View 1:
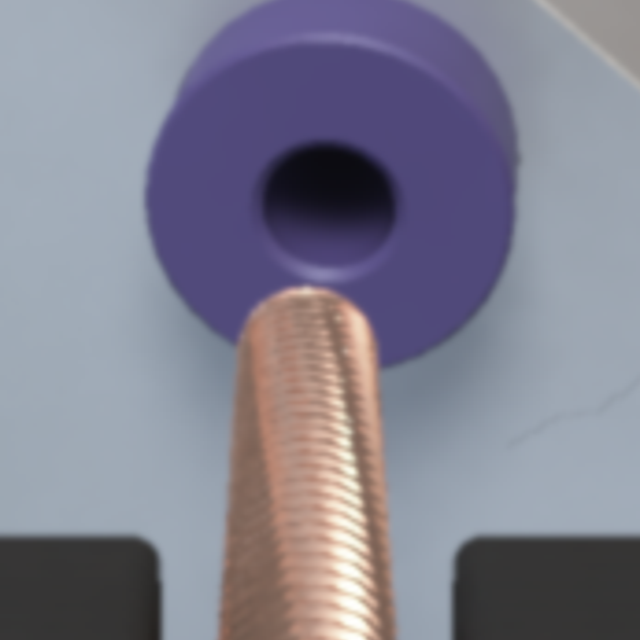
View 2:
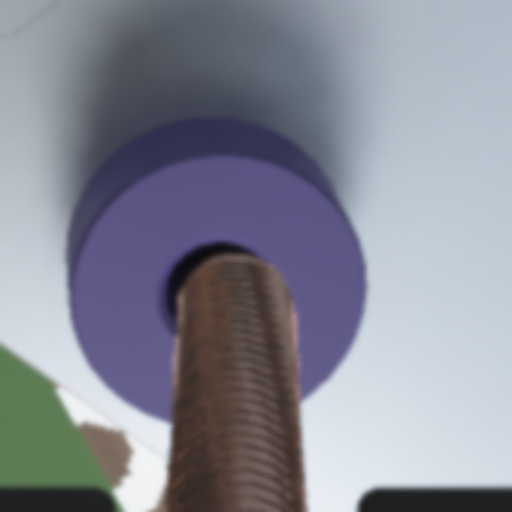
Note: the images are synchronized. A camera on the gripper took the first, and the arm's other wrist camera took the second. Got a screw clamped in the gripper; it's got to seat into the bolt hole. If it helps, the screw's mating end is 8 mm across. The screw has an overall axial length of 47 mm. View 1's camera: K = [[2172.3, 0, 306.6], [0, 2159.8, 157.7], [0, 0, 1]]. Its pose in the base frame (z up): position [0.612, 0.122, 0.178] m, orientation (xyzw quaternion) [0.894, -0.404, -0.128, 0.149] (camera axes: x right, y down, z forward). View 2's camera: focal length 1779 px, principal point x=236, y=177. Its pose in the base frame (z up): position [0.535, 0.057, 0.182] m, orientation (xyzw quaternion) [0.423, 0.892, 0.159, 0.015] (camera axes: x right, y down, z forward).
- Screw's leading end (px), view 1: x=307, y=348
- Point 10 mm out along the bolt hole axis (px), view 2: x=233, y=346
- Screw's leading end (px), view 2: x=236, y=304
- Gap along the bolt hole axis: 1.1 cm
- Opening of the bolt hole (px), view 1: x=327, y=211
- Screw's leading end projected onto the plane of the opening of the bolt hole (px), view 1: x=326, y=266
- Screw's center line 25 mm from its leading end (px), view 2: x=236, y=484
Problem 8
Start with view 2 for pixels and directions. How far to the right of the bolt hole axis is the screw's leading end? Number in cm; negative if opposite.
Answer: 0.1
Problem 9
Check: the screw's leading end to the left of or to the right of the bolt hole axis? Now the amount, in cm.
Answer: Right, 0.1 cm
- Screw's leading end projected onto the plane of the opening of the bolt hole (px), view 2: x=220, y=249
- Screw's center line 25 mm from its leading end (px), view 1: x=307, y=575
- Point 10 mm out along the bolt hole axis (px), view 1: x=310, y=280
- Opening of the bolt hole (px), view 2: x=219, y=295
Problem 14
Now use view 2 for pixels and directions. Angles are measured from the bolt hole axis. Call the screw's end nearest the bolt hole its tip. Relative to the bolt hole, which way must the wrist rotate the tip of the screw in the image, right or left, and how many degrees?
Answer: Left, 7 degrees
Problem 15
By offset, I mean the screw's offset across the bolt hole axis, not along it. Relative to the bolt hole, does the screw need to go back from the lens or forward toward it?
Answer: Back from the lens, 4 mm.
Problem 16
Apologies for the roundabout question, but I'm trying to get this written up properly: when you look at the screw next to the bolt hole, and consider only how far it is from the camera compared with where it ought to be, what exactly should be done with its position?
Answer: Move it farther from the camera
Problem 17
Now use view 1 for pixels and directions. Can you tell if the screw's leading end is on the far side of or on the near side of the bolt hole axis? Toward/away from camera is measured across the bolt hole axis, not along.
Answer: Far side
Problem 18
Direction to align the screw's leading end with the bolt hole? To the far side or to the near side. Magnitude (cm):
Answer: Near side, 0.4 cm
